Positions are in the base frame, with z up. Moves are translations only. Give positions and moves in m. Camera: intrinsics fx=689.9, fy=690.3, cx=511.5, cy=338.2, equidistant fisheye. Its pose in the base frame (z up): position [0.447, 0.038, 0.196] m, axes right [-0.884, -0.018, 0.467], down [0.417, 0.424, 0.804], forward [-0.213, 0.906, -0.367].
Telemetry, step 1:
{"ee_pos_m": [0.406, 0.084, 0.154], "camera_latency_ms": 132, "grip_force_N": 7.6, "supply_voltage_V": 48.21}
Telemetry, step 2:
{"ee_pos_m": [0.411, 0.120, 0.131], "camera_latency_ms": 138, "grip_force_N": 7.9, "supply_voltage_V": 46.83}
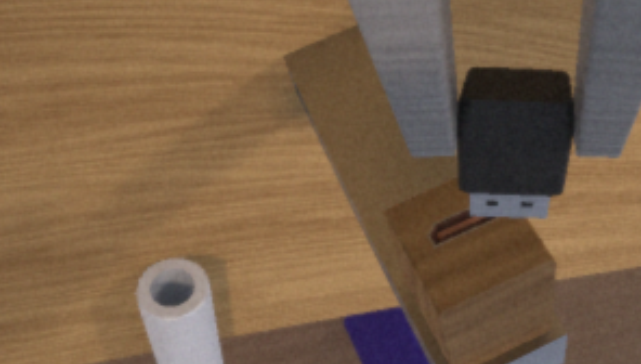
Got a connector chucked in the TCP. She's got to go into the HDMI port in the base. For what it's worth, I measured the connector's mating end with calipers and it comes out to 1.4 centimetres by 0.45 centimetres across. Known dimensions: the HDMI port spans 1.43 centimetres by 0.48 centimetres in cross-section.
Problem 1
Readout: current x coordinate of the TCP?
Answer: 0.411

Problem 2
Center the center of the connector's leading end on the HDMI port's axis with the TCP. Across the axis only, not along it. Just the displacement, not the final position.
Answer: [0.005, 0.000, -0.013]
